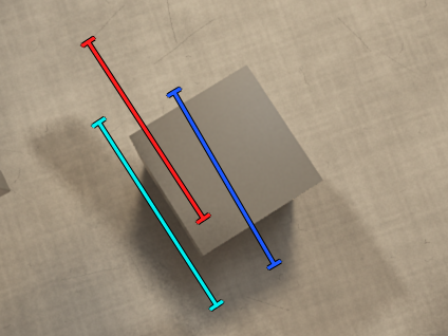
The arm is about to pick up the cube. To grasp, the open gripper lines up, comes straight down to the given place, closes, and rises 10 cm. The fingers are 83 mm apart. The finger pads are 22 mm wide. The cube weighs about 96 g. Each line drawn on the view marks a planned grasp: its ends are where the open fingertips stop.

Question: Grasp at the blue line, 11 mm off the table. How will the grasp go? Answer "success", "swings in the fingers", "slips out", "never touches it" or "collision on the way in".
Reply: success
